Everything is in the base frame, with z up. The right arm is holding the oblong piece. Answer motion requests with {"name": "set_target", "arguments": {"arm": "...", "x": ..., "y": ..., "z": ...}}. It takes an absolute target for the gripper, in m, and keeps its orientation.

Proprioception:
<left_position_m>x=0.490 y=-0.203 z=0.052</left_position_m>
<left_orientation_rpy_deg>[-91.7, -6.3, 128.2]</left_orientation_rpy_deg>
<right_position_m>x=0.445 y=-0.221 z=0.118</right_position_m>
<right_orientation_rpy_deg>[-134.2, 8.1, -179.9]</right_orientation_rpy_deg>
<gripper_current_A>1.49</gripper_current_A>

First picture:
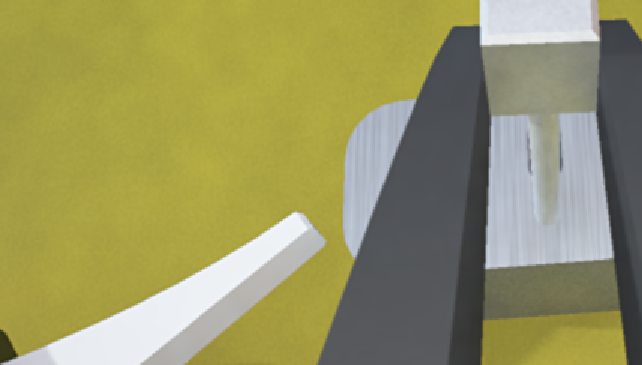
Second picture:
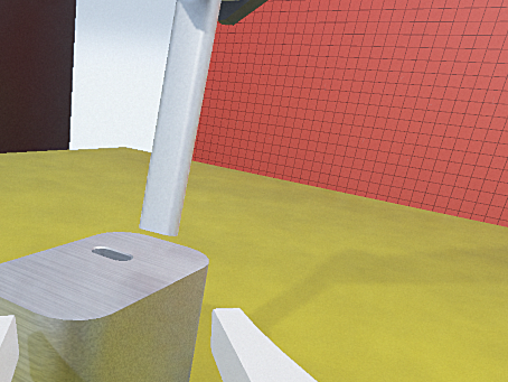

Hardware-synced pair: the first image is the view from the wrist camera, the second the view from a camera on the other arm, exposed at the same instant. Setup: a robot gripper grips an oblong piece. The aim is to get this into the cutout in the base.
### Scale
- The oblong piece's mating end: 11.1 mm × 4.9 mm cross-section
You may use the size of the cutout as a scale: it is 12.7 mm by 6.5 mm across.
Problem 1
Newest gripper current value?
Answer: 1.49 A
